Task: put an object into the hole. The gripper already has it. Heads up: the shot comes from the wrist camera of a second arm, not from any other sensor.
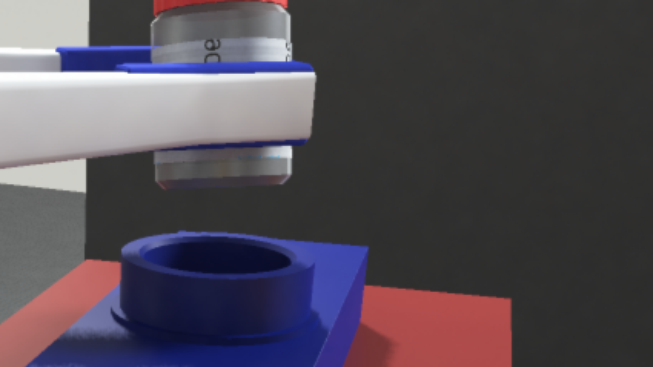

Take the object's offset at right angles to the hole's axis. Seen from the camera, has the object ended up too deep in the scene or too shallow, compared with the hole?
Too deep

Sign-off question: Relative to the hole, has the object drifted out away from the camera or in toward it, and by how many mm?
Out away from the camera, 2.9 mm

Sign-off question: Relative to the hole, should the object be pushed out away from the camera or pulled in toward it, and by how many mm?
In toward the camera, 2.9 mm

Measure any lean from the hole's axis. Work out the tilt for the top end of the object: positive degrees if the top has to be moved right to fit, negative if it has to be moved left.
+5°

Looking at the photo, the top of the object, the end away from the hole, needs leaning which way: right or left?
right

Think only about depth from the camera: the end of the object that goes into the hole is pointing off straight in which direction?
Toward the camera

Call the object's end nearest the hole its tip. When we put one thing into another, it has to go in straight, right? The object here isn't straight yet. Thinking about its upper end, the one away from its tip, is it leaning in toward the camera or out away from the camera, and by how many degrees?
Out away from the camera, 11 degrees.

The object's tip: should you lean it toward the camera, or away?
away
